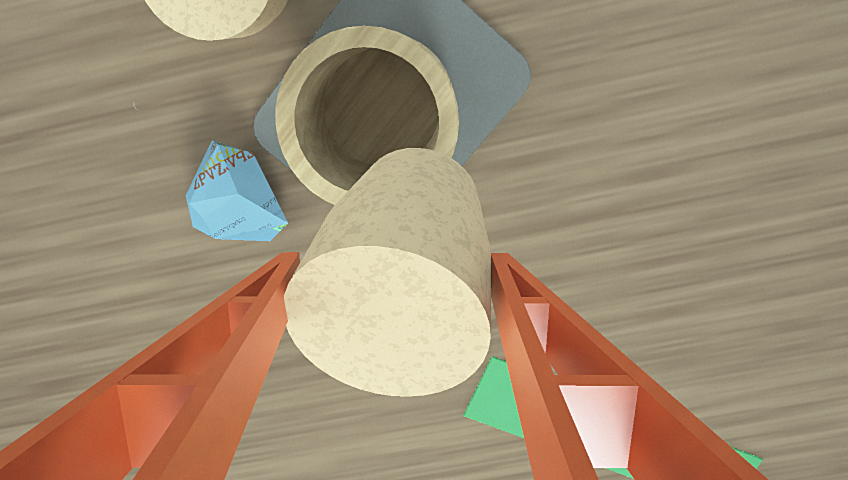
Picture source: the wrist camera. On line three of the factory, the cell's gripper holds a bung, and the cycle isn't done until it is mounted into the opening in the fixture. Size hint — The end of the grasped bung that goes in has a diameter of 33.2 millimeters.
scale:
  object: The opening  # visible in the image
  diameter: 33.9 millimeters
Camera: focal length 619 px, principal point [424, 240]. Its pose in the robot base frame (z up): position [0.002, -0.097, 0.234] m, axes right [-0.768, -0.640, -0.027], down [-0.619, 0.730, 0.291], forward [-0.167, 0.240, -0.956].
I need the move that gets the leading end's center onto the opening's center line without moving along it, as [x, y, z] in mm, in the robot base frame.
[19.3, -3.0, 0.0]
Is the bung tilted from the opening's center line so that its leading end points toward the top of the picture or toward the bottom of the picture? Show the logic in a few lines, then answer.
Leading end at [419, 199]
30 mm back along its center line: [394, 293]
If it were straight, that would be at [414, 239]
The difference has a component of 57.4 px toward the bottom of the picture
At about 5.41 px/mm, that's 57.4 / 5.41 = 10.6 mm
Its back end leans asin(10.6 / 30) = 21° that way, so its leading end points toward the top of the picture
So: up
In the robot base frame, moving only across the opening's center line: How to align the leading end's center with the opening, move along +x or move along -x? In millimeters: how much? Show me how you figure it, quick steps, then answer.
Move right ≈ -12.9 mm, along [-0.77, -0.64, 0.00]
Move toward the bottom of the picture ≈ -14.7 mm, along [-0.64, 0.77, 0.00]
x: -12.9 × -0.77 + -14.7 × -0.64 = 19.3 mm
So: +x, 19.3 mm
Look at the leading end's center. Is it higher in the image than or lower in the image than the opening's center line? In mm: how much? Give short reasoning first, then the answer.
Leading end at [419, 199], opening at [366, 123]
Gap along the axis ≈ 15.1 mm
Pushed straight in, it lands at [422, 185]
Its miss has a component of 61.7 px toward the bottom of the picture
Scale that way ≈ 4.21 px/mm
Offset = 61.7 / 4.21 = 14.7 mm
So: lower, 14.7 mm
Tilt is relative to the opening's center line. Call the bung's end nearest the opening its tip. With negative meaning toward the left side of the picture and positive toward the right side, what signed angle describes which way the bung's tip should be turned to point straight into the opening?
-7°
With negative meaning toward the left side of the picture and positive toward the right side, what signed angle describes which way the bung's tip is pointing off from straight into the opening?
+7°
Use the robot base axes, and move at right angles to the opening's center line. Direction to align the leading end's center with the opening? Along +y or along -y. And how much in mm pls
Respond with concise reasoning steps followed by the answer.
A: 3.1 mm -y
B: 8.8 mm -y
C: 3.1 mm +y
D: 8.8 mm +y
Move right ≈ -12.9 mm, along [-0.77, -0.64, 0.00]
Move toward the bottom of the picture ≈ -14.7 mm, along [-0.64, 0.77, 0.00]
y: -12.9 × -0.64 + -14.7 × 0.77 = -3.1 mm
So: A
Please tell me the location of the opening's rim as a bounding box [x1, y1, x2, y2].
[294, 47, 439, 193]
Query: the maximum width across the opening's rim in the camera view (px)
148 px
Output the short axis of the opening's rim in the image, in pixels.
142 px
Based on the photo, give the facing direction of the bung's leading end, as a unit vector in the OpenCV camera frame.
[0.15, -0.61, 0.78]
